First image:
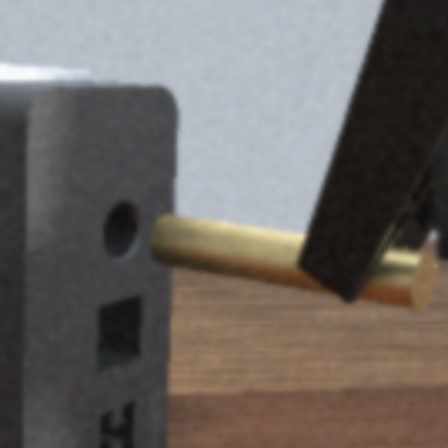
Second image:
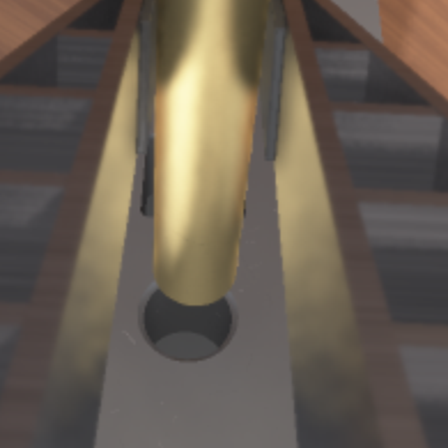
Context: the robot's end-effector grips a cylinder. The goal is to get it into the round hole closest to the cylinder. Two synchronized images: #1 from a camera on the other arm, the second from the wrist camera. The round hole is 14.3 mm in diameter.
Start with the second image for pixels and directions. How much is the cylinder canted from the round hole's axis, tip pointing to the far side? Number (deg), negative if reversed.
-0.2

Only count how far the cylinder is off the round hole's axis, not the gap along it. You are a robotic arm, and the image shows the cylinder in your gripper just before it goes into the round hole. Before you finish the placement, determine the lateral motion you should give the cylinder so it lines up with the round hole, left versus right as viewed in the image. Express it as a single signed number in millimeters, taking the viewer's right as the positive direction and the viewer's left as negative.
-0.7 mm

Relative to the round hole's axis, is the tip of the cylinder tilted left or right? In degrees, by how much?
0.3 degrees left

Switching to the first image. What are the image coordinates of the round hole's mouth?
[123, 231]

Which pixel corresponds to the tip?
[164, 239]

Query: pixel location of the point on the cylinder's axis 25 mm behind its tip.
[250, 253]

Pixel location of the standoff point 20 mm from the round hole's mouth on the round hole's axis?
[187, 241]

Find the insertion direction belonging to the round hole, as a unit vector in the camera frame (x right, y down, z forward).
[-0.84, -0.12, 0.53]

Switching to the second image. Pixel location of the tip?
[194, 267]

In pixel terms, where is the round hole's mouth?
[187, 314]

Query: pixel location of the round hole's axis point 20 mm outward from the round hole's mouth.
[191, 247]

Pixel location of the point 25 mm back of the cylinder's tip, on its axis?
[201, 170]

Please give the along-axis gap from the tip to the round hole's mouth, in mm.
13.7

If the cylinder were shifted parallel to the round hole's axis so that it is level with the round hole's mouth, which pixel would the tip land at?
[192, 312]

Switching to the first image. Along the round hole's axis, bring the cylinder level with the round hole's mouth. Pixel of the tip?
[121, 233]
